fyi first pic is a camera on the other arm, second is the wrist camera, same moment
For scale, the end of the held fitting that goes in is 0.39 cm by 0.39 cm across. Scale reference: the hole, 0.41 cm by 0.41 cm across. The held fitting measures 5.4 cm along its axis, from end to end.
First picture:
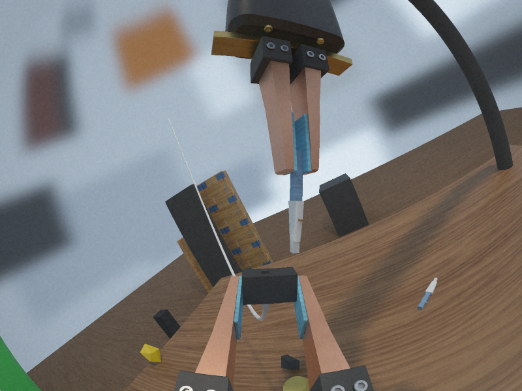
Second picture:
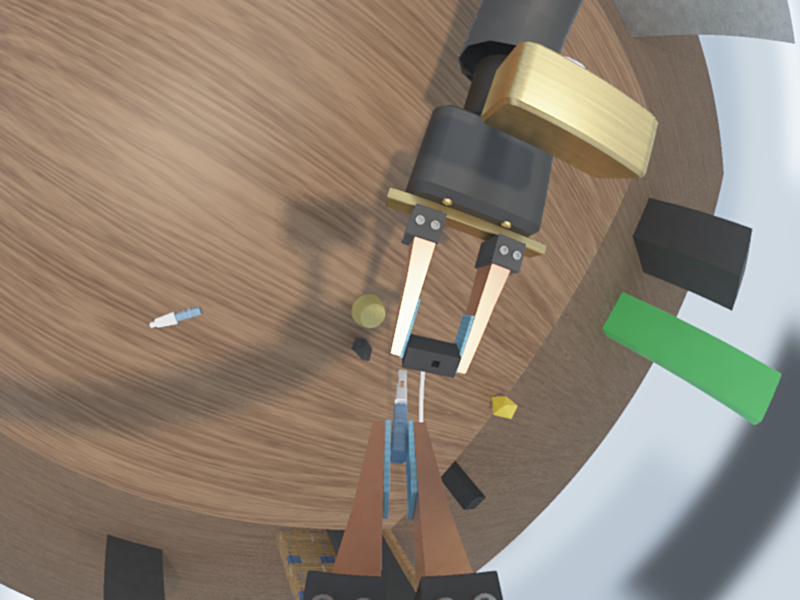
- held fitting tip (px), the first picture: [294, 252]
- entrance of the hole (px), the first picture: [265, 272]
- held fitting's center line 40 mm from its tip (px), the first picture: [296, 178]
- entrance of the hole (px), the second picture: [435, 364]
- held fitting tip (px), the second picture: [402, 373]
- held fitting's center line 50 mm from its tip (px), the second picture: [398, 448]
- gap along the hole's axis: 9 mm
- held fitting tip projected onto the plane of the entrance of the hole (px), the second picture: [402, 363]
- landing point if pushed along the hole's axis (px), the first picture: [294, 268]
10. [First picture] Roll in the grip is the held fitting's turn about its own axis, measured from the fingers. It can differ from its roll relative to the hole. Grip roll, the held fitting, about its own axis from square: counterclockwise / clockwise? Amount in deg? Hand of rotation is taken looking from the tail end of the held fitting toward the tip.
Hard to tell from this view: probably between 29.0° clockwise and 6.0° counterclockwise. A closer look or another angle would help.
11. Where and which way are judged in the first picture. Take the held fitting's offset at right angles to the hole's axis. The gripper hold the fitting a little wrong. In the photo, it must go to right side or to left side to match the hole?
Left side
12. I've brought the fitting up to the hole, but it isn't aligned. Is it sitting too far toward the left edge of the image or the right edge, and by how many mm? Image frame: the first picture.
The right edge, 16 mm
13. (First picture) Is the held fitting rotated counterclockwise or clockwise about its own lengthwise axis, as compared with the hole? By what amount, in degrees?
Unclear from this view: somewhere between 8.0° clockwise and 27.0° counterclockwise. I'd look again from closer, or from another side.
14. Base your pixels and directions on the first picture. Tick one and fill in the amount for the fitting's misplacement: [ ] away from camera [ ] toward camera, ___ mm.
Away from camera, 6 mm
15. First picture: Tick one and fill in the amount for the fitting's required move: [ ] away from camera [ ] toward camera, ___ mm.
Toward camera, 6 mm
